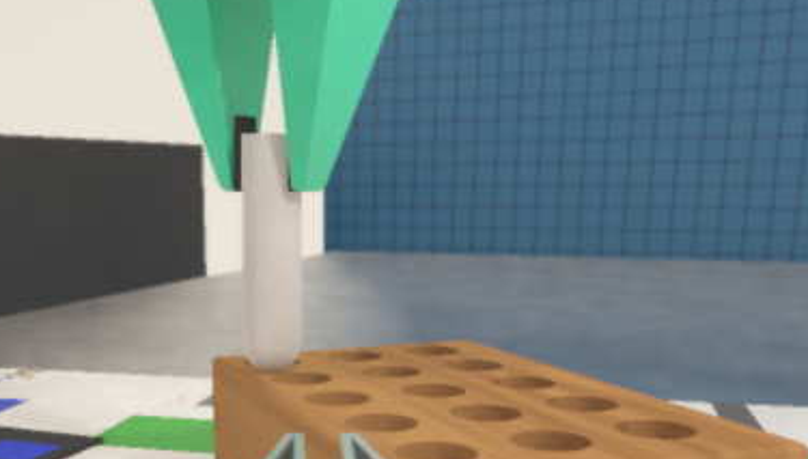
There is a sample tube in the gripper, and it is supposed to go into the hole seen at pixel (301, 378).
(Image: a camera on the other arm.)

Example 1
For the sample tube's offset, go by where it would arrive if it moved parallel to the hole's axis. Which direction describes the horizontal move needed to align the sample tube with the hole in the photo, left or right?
Right

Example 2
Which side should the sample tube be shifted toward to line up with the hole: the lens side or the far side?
the lens side

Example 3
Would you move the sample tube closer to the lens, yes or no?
Yes

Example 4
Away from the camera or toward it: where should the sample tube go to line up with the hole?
Toward it
